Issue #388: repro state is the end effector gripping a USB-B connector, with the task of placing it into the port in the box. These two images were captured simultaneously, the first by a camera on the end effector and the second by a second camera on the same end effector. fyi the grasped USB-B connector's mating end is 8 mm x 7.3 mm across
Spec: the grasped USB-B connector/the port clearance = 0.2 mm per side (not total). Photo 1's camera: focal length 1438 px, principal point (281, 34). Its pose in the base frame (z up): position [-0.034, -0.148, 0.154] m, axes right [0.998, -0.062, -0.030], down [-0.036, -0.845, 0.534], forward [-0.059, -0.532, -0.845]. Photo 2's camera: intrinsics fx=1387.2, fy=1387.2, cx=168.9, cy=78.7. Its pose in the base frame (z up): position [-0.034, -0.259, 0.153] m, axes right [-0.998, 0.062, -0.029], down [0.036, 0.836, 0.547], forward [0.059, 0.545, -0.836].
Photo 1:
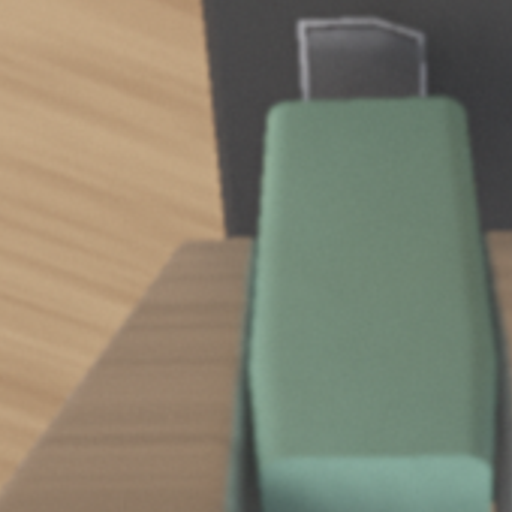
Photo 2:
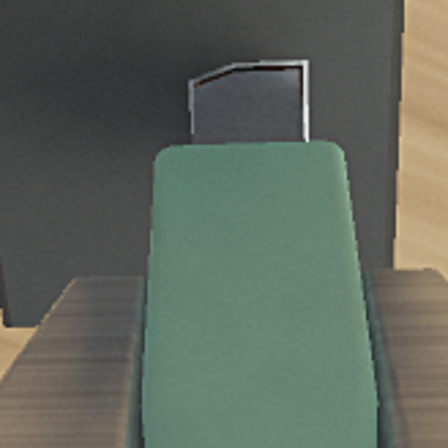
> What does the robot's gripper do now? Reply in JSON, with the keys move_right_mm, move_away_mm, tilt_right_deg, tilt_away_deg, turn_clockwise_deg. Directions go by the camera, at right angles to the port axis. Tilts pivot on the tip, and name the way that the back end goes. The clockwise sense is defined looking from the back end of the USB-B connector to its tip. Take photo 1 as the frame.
{"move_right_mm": -0.2, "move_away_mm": 0.0, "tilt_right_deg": 0, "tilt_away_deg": 0, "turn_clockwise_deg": 0}
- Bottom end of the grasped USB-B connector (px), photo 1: (365, 76)
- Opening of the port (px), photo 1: (363, 75)
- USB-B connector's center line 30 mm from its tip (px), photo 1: (374, 407)
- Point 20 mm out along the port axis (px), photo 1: (369, 272)
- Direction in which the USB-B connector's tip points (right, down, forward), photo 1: [0.04, -0.53, 0.84]
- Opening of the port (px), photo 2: (249, 115)
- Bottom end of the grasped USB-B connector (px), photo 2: (247, 117)
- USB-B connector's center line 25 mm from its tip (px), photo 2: (257, 373)
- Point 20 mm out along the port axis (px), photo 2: (255, 309)
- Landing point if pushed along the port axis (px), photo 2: (246, 115)
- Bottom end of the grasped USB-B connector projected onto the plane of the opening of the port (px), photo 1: (365, 74)
